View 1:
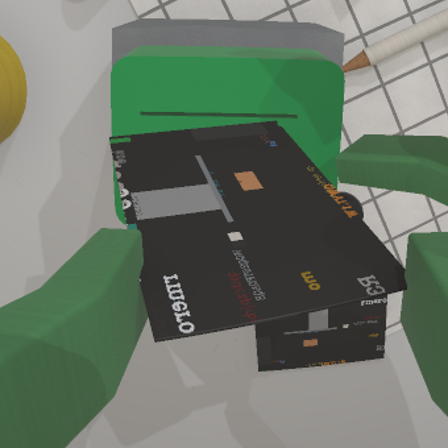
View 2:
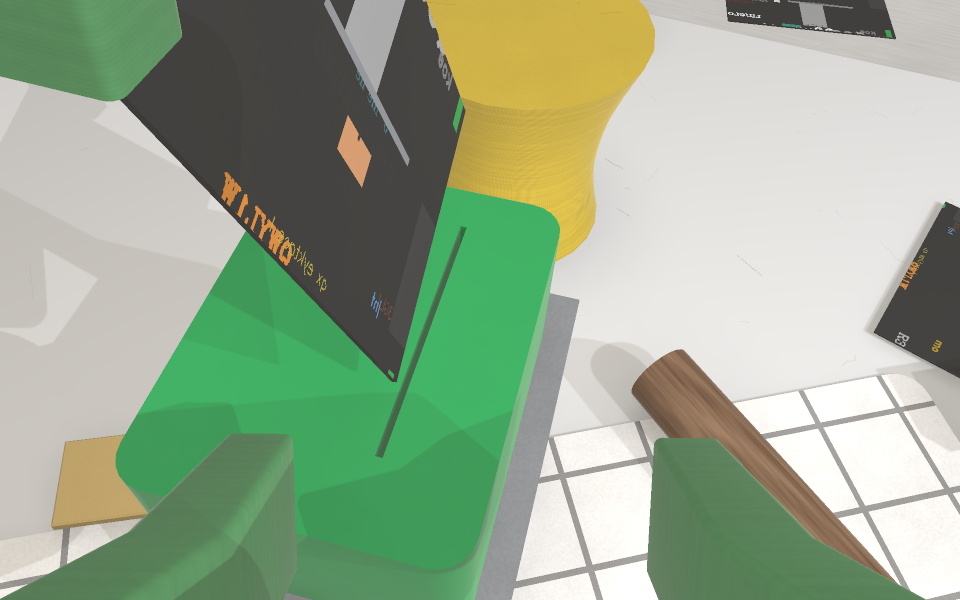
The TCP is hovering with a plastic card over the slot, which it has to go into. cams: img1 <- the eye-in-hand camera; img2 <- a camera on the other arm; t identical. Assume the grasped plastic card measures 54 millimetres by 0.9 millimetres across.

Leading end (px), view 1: (195, 129)
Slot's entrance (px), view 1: (218, 114)
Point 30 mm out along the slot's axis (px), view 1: (217, 137)
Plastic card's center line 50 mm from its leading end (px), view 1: (241, 214)
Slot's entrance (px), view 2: (425, 329)
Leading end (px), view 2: (431, 237)
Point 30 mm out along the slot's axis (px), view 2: (422, 221)
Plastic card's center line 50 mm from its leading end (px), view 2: (323, 38)
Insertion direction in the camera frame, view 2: [-0.03, 0.60, 0.80]
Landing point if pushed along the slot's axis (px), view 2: (432, 299)
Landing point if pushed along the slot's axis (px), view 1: (197, 116)
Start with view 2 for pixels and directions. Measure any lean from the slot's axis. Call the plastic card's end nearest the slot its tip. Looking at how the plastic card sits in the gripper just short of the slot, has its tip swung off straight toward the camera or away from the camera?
Its tip has swung 12° away from the camera.
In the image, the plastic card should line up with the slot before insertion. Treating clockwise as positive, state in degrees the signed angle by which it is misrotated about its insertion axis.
-2°
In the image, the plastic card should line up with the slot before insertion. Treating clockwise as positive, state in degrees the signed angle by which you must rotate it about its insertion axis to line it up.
+2°
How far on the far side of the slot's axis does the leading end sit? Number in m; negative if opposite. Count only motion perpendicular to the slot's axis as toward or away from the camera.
0.007
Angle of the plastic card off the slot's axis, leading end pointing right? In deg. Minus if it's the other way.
14
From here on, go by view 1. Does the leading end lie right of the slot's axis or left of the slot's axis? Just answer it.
Left
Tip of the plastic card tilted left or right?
Left
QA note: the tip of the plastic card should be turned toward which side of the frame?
Right
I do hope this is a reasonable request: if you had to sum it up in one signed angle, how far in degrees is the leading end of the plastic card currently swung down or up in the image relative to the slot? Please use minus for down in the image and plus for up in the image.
+11°
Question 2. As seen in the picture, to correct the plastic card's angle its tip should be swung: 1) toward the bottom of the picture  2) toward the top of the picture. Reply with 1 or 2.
1
